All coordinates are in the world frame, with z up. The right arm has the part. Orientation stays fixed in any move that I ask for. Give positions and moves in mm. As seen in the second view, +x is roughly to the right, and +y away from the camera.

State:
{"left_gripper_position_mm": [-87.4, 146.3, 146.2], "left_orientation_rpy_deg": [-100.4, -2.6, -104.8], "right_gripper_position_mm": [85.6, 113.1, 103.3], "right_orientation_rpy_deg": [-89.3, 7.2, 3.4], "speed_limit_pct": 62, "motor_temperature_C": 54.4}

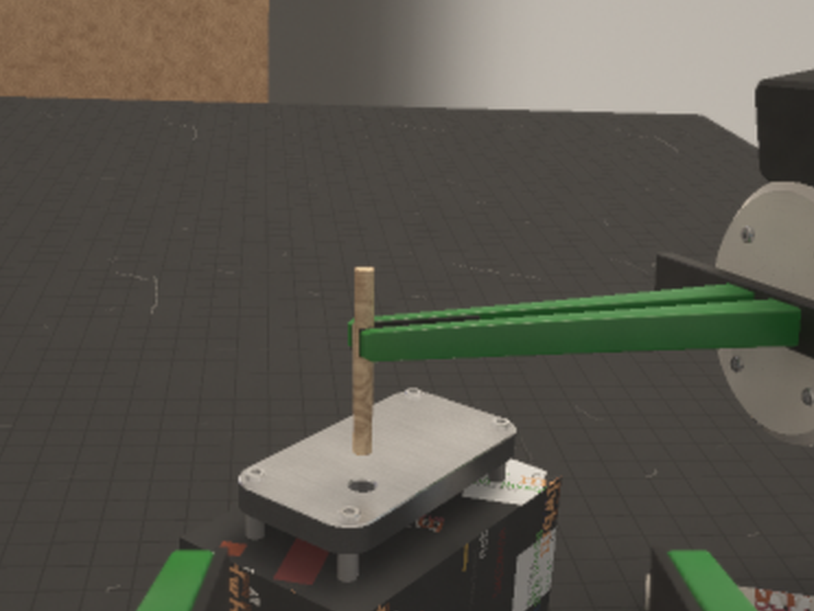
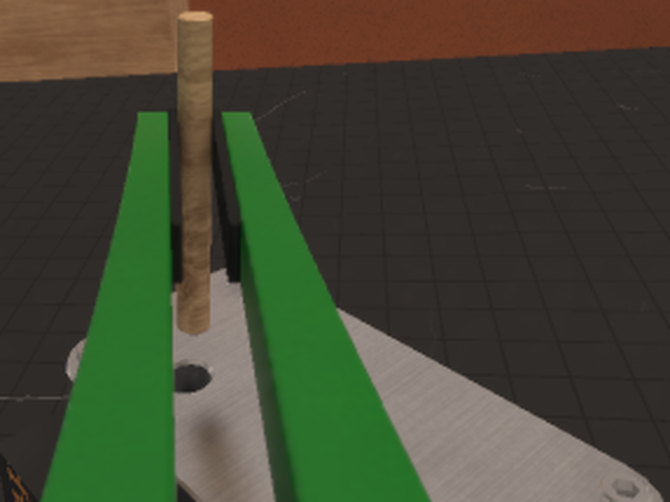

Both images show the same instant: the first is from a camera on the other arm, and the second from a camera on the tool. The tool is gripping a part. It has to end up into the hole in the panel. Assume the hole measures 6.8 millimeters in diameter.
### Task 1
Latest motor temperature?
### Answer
54.4 C
